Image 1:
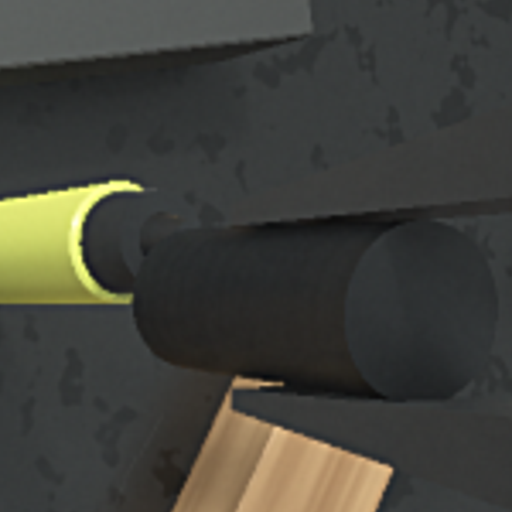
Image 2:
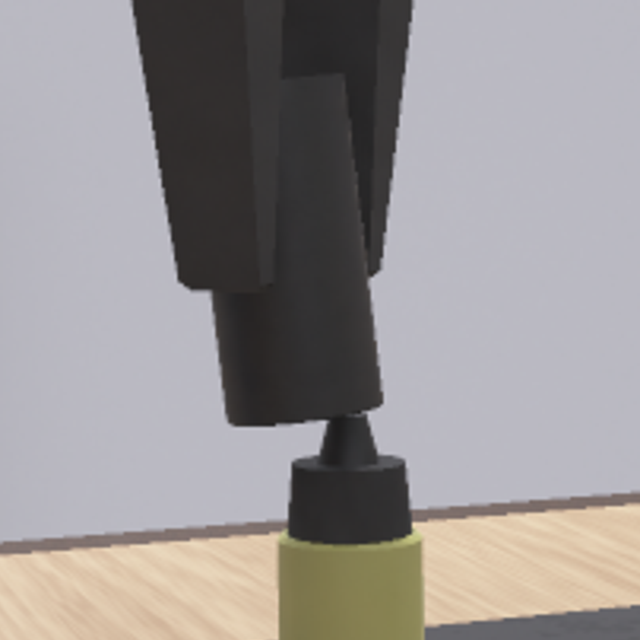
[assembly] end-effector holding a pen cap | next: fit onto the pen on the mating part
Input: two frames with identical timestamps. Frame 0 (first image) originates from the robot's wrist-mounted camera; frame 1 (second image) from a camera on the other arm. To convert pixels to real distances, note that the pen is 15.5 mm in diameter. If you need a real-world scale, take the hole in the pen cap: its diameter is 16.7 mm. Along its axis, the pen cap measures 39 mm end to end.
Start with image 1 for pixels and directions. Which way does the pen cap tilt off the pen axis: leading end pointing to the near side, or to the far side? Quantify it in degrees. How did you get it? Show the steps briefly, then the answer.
If it were straight, the pen cap would be seen about 40° from end-on
It's seen about 34° from end-on
Its rear end leans 40 - 34 = 6° to the near side, so its leading end points to the far side
Final answer: far side, 6°

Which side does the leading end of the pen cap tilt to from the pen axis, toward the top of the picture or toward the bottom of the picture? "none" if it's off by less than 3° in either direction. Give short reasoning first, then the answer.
Leading end at (193, 298)
30 mm back along its center line: (355, 309)
If it were straight, that would be at (377, 297)
The difference has a component of 10.6 px toward the bottom of the picture
At about 9.12 px/mm, that's 10.6 / 9.12 = 1.2 mm
Its rear end leans asin(1.2 / 30) = 2° that way, so its leading end points toward the top of the picture
Final answer: none
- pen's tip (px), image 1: (189, 237)
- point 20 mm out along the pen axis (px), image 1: (302, 227)
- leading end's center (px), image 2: (305, 413)
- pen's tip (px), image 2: (347, 415)
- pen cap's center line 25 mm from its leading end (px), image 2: (279, 204)
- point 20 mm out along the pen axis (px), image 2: (345, 250)
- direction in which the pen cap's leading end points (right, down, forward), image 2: [0.12, 0.99, 0.04]
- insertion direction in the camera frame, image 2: [0.02, 1.00, 0.06]
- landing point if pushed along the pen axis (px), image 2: (305, 423)
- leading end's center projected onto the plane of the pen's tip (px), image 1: (187, 299)
